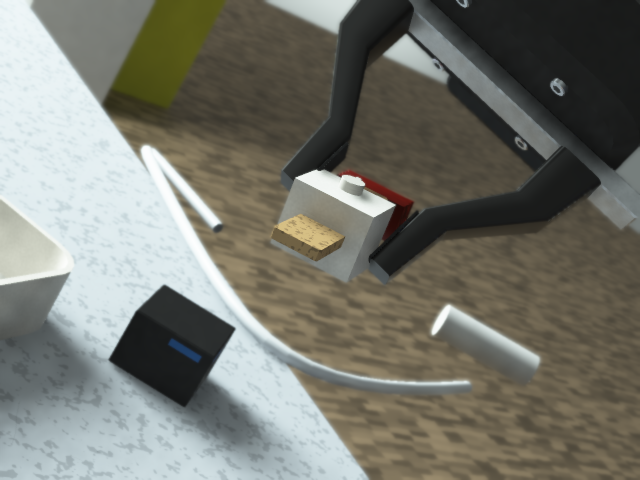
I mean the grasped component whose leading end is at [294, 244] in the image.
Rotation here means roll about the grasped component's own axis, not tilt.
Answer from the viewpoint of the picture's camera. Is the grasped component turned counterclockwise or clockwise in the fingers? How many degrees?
Counterclockwise, 18°
